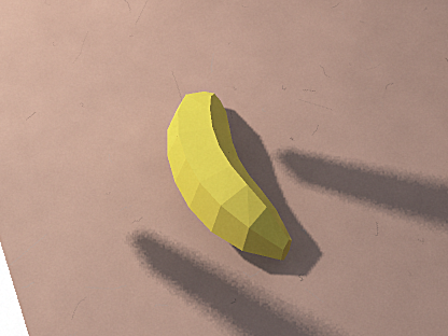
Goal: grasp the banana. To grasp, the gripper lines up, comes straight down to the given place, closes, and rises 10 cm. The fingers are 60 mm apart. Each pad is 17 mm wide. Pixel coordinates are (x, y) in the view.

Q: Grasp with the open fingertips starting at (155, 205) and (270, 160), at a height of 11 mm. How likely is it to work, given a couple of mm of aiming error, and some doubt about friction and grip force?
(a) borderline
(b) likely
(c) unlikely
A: b
